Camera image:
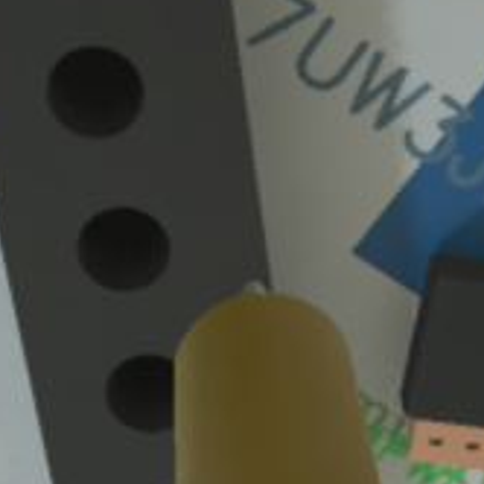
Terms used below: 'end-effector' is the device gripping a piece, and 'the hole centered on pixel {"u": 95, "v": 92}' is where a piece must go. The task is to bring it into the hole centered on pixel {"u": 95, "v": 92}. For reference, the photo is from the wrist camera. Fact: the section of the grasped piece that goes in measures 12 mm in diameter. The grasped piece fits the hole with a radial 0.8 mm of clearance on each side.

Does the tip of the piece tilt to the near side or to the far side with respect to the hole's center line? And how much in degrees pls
Far side, 1°

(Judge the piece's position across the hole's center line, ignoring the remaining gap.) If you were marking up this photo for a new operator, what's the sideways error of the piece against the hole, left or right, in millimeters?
Right, 23 mm

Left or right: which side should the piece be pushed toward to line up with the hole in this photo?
left

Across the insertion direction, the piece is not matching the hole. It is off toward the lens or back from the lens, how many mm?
Back from the lens, 17 mm.

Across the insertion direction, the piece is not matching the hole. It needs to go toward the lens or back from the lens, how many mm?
Toward the lens, 17 mm.

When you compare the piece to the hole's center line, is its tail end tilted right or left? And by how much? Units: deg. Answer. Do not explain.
Right, 2°

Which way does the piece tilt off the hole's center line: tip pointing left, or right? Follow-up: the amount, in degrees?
Left, 2°
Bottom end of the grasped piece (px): x=252, y=289
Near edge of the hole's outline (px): x=98, y=46
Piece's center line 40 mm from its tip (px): x=273, y=451
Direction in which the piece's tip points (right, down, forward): [-0.05, -0.40, 0.91]
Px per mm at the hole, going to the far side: 6.8
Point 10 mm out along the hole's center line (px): x=89, y=117
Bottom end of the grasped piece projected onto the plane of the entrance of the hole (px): x=250, y=216
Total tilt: 2°
